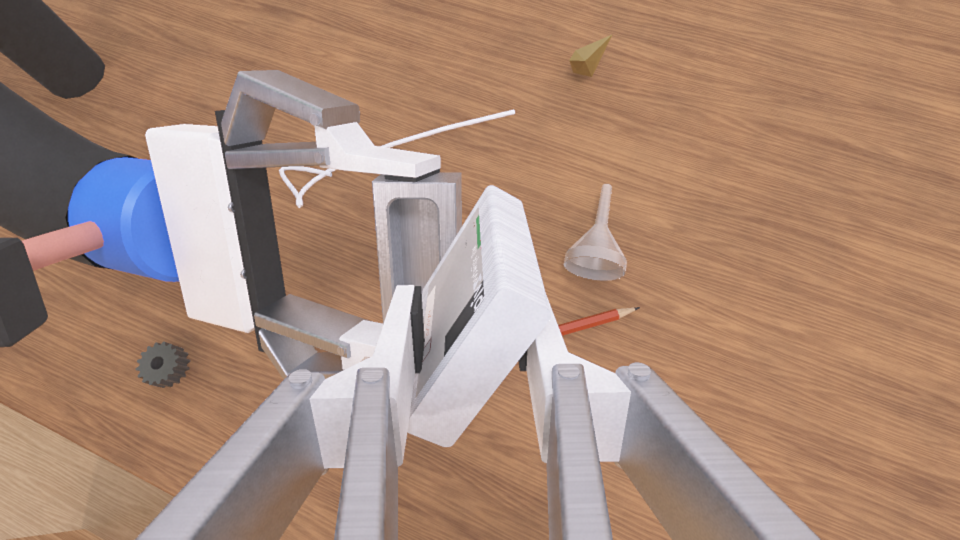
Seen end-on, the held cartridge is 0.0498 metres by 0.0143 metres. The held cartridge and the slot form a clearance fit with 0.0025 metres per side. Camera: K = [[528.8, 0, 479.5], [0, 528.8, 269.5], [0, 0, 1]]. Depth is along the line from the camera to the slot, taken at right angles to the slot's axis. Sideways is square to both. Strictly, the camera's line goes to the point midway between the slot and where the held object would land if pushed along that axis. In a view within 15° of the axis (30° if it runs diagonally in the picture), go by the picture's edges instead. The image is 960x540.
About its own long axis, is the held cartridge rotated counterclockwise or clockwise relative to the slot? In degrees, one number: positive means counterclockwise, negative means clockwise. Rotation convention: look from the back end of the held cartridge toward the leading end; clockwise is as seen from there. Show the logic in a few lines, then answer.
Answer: Across its leading end, its midline runs from (453, 241) to (487, 258)
Matched to the slot, that would run from (450, 250) to (490, 249)
So it's rolled about 31° clockwise
Final answer: -31
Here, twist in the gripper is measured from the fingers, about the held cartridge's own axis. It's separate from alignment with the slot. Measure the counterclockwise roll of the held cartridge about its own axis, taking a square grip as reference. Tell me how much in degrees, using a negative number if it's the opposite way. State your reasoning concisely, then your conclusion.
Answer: Across its leading end, its midline runs from (453, 241) to (487, 258)
Square in the fingers, that would run from (450, 250) to (490, 249)
So it's rolled about 31° clockwise
Final answer: -31
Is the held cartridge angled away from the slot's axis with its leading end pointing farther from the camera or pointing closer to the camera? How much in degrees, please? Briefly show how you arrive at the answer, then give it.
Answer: Leading end at (470, 250)
50 mm back along its center line: (472, 330)
If it were straight, that would be at (453, 312)
The difference has a component of 10.7 px farther from the camera
At about 3.24 px/mm, that's 10.7 / 3.24 = 3.3 mm
Its back end leans asin(3.3 / 50) = 4° that way, so its leading end points closer to the camera
Final answer: closer, 4°
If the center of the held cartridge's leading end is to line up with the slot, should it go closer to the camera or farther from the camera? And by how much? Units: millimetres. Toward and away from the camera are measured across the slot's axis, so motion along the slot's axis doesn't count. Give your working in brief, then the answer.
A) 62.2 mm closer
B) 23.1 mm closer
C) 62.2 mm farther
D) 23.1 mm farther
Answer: Leading end at (470, 250), slot at (415, 265)
Gap along the axis ≈ 20.7 mm
Pushed straight in, it lands at (475, 232)
Its miss has a component of 53.3 px closer to the camera
Scale that way ≈ 2.31 px/mm
Offset = 53.3 / 2.31 = 23.1 mm
Final answer: D
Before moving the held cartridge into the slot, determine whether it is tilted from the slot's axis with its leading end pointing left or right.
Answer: left
